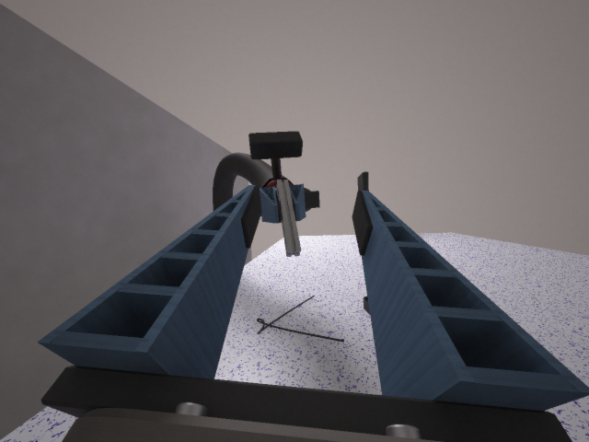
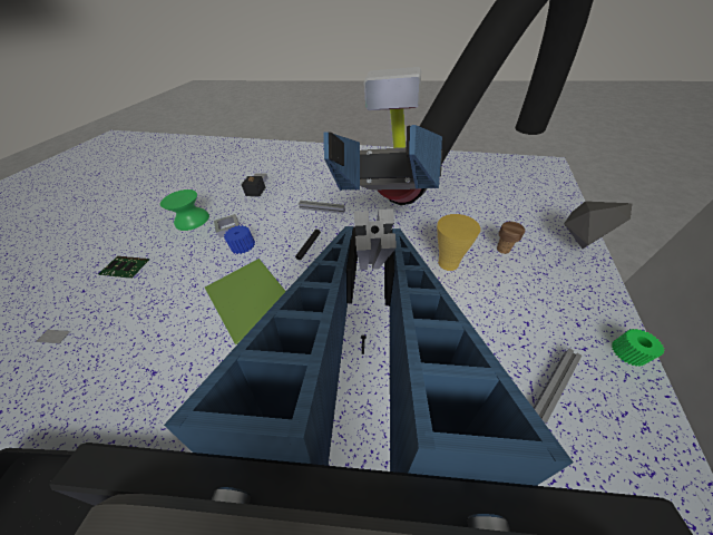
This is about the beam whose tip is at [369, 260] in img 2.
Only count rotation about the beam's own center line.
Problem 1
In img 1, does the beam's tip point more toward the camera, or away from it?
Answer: Toward
